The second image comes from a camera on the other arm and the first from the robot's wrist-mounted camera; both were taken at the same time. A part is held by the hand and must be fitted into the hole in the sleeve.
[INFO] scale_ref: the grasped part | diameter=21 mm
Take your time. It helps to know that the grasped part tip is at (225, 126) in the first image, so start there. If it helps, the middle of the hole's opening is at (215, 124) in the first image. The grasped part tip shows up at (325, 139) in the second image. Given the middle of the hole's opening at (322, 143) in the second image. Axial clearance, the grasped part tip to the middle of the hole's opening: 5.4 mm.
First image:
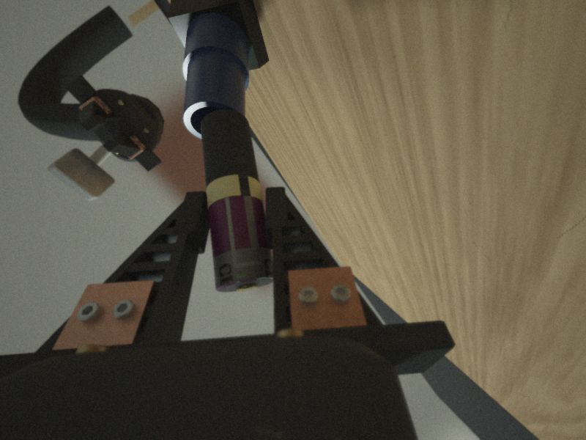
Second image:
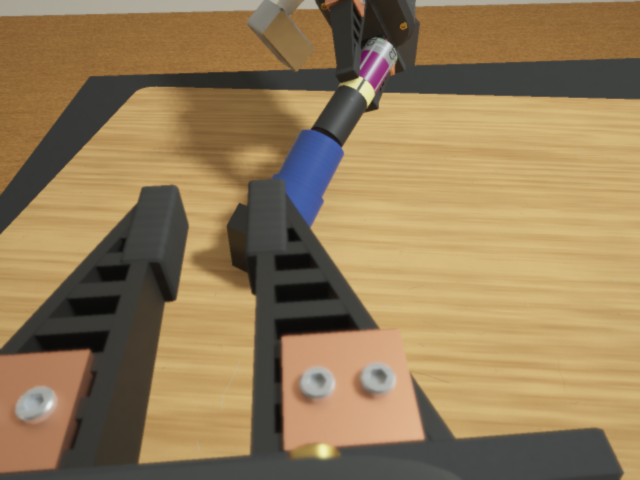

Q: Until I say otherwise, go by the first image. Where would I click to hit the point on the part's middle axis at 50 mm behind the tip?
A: (239, 232)
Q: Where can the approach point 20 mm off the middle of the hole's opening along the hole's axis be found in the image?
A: (213, 161)
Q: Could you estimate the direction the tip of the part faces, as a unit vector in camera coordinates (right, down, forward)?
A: [-0.20, -0.91, 0.35]
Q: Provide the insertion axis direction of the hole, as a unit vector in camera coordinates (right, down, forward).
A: [-0.07, -0.93, 0.35]
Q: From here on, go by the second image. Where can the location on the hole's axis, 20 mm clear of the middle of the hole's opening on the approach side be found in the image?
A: (338, 113)
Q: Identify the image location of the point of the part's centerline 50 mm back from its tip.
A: (366, 75)
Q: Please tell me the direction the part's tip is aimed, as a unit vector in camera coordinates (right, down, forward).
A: [-0.50, 0.83, -0.26]
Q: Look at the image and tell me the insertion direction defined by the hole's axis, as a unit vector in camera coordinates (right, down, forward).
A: [-0.45, 0.88, -0.16]
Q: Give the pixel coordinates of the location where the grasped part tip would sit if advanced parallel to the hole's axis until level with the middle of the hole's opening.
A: (321, 147)
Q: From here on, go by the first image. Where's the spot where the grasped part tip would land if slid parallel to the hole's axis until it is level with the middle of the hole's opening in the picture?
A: (225, 117)
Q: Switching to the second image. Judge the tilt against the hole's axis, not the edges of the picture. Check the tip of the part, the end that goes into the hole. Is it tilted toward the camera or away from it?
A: Toward the camera
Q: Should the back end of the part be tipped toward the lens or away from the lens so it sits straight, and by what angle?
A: Toward the lens, 6°
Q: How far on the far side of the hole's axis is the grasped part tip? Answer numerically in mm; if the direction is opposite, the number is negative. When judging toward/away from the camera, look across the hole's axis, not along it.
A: 7.2
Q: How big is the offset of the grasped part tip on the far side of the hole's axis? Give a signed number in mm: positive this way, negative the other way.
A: 7.2
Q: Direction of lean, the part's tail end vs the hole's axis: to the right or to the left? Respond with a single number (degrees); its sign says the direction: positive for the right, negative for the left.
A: 4
